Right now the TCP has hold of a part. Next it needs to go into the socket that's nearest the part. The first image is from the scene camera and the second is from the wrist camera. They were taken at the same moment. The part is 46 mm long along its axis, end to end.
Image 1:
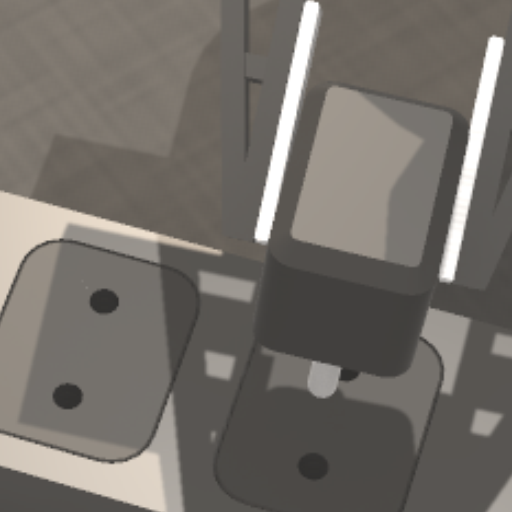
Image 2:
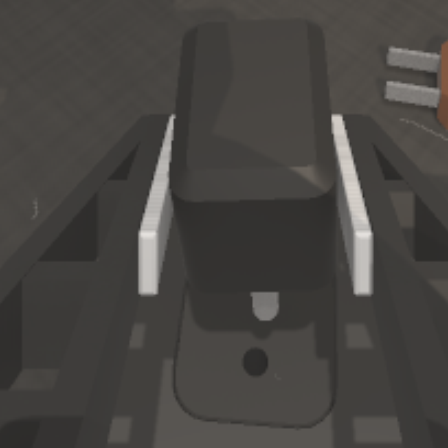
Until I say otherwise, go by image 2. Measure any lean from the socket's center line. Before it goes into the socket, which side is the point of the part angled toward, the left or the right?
It's angled toward the right.

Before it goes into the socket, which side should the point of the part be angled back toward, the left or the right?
It should be angled back toward the left.

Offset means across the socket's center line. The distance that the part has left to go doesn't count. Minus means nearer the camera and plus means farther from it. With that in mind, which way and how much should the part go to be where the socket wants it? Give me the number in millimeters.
+1 mm

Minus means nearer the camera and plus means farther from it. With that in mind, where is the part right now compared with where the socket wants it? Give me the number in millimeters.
-1 mm

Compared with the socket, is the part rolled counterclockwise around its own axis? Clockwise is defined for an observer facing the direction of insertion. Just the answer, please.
Yes
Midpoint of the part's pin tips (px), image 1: (334,334)
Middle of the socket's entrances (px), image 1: (329,417)
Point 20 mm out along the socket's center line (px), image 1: (338,354)
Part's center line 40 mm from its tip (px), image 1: (367,196)
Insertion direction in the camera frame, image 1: [0.03, 0.53, 0.85]
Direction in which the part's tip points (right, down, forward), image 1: [-0.02, 0.51, 0.86]
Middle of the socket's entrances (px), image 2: (258,307)
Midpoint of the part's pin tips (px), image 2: (265,252)
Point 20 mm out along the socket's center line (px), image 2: (259,253)
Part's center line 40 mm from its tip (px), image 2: (253,111)
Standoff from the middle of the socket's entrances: 0.023 m
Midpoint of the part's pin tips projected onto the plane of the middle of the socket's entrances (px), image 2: (264,316)
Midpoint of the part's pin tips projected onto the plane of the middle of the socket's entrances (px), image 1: (324,407)

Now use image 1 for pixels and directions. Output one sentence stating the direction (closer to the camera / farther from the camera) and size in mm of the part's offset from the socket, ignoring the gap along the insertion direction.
The part is 2 mm farther from the camera.
